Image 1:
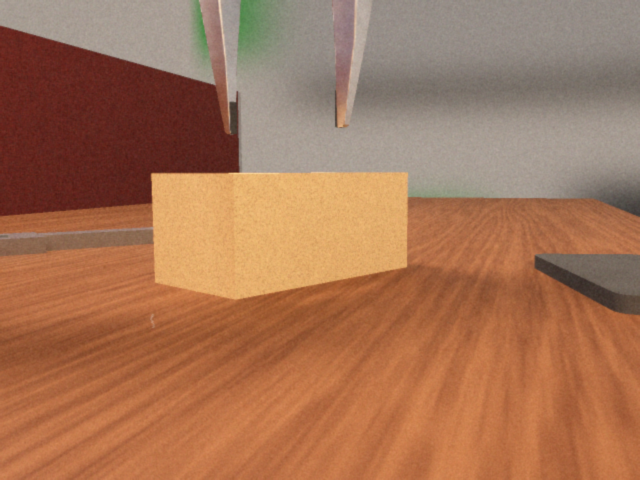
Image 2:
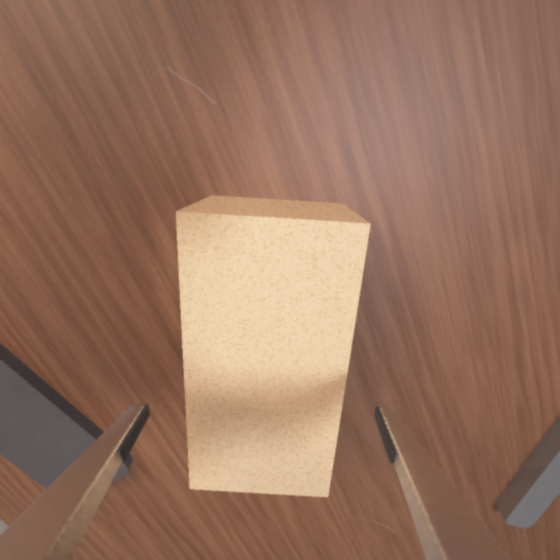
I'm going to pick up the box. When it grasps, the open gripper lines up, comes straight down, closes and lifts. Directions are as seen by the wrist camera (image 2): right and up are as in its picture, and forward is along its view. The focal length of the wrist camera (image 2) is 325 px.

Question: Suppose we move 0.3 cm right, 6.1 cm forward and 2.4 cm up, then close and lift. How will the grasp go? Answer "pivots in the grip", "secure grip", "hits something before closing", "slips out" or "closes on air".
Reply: secure grip

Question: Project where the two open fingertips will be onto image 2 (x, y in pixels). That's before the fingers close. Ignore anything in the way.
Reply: (194, 329) and (349, 330)

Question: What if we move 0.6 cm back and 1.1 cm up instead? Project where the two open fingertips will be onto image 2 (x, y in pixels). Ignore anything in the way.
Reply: (143, 388) and (379, 390)

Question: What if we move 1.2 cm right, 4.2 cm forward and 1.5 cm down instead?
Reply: (202, 406) and (374, 408)

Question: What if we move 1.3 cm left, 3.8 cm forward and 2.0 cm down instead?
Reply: (152, 419) and (328, 421)

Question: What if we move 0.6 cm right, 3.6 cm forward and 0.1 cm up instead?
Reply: (189, 378) and (366, 380)

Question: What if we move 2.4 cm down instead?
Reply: (149, 466) and (374, 469)

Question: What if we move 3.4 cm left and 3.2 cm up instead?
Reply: (67, 331) and (291, 332)

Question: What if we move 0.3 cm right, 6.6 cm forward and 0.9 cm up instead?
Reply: (197, 352) and (348, 353)

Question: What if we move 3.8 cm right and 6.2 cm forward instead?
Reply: (253, 368) and (407, 369)
